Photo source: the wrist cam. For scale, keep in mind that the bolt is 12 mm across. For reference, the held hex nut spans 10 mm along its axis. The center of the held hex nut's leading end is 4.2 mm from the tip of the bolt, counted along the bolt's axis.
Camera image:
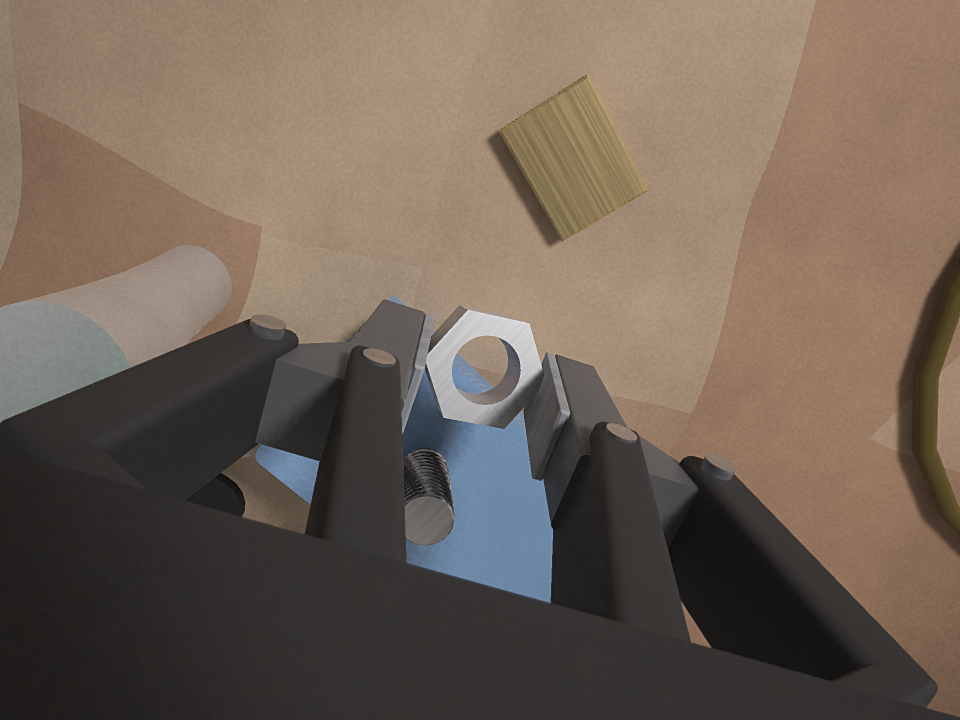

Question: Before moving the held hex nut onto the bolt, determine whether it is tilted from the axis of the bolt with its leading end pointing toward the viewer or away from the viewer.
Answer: Away

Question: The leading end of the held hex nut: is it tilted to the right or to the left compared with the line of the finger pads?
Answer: Left

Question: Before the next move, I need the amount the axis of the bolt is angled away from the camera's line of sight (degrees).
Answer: 27°

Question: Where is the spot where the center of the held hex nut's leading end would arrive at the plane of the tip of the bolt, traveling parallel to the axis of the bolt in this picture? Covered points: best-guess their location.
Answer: (474, 355)

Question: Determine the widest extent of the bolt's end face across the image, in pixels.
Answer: 56 px

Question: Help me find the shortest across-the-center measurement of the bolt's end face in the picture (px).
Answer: 51 px

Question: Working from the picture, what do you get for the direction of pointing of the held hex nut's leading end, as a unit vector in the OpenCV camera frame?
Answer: [-0.18, -0.15, 0.97]

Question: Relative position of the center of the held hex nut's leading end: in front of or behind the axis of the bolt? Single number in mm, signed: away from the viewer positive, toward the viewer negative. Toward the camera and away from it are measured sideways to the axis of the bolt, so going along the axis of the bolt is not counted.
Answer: -33.2

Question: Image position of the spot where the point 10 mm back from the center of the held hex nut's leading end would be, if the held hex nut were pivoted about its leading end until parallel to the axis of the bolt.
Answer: (481, 376)

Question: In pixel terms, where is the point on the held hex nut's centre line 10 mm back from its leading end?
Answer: (486, 370)

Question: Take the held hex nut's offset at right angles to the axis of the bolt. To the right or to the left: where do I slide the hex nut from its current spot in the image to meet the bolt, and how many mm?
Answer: To the left, 13.9 mm

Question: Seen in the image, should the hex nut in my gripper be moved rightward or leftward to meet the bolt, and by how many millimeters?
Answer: Leftward, 13.9 mm

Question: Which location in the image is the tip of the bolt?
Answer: (426, 520)

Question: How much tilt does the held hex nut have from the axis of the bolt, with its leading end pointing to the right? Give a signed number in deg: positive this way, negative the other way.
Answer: -6

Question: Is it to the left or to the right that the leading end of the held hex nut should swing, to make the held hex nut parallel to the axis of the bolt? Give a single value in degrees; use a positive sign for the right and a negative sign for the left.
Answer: 6

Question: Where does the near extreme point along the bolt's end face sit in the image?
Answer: (422, 495)

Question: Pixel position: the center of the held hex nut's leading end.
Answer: (476, 361)

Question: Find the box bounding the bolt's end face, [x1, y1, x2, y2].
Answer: [397, 495, 454, 546]
